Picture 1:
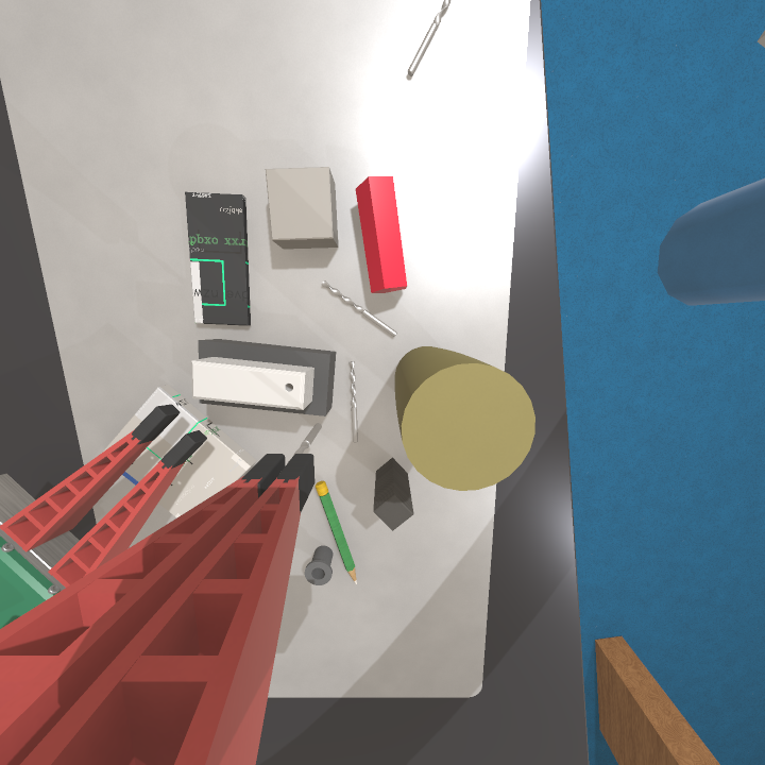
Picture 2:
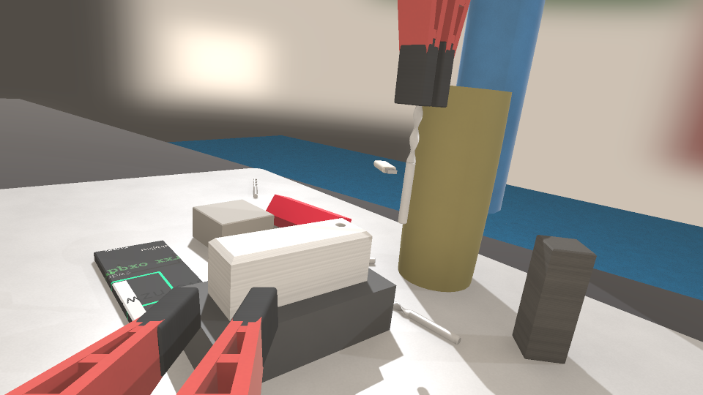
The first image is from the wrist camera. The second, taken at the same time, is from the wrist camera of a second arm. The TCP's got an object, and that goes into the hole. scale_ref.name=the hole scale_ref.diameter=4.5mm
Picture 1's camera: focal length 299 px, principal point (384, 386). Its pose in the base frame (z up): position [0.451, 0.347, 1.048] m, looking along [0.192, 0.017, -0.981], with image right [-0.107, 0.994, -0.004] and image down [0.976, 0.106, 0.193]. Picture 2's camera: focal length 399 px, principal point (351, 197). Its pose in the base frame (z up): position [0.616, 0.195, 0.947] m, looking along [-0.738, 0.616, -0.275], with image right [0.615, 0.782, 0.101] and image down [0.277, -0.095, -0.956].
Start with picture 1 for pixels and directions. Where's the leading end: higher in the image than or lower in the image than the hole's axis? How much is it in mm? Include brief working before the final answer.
Leading end at (318, 426), hole at (289, 387)
Gap along the axis ≈ 4.8 mm
Pushed straight in, it lands at (320, 423)
Its miss has a component of 35.9 px down in the image
Scale that way ≈ 1.74 px/mm
Offset = 35.9 / 1.74 = 20.6 mm
Final answer: Lower, 20.6 mm
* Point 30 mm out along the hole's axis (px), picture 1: (267, 400)
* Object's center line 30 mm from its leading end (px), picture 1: (303, 447)
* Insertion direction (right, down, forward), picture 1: [0.00, -0.19, 0.98]
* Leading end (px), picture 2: (402, 222)
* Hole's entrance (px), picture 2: (340, 224)
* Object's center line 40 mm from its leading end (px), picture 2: (415, 128)
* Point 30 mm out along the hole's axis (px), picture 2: (347, 157)
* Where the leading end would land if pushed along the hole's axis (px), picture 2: (400, 233)
